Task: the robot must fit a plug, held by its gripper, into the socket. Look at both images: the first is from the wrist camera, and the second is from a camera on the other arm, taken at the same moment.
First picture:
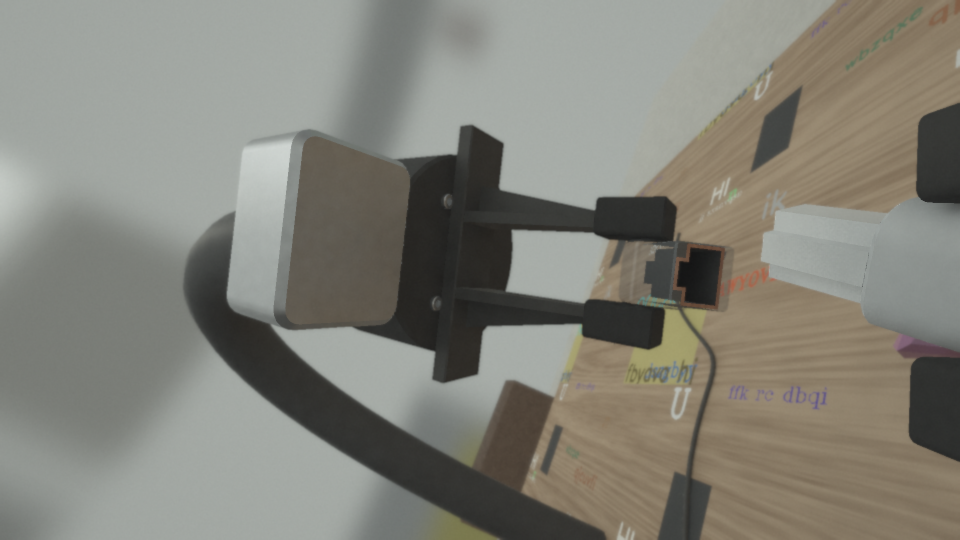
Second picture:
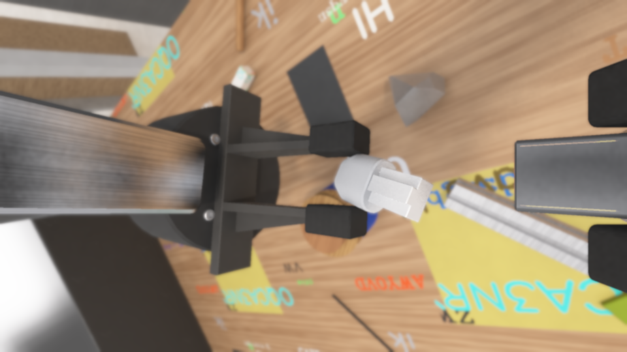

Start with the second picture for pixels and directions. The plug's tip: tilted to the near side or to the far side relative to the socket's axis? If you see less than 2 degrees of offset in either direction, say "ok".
near side
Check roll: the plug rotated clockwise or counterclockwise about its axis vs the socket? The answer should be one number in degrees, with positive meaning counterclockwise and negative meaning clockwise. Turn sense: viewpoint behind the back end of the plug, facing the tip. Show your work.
Across its tip, its midline runs from (412, 220) to (428, 181)
Matched to the socket, that would run from (416, 220) to (424, 180)
So it's rolled about 17° counterclockwise
Answer: 17
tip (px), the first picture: (785, 240)
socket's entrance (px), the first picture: (702, 276)
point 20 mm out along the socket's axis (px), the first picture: (774, 280)
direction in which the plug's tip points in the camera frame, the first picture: [-0.33, -0.26, 0.91]
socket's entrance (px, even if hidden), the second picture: (516, 175)
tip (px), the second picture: (420, 200)
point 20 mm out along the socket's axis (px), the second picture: (425, 175)
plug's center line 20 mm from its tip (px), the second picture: (369, 183)
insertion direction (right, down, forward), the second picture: [0.76, 0.00, -0.65]
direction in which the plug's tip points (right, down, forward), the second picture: [0.53, 0.22, -0.82]
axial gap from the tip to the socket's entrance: 21.3 mm
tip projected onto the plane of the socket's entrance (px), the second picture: (516, 206)
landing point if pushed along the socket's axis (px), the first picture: (706, 245)
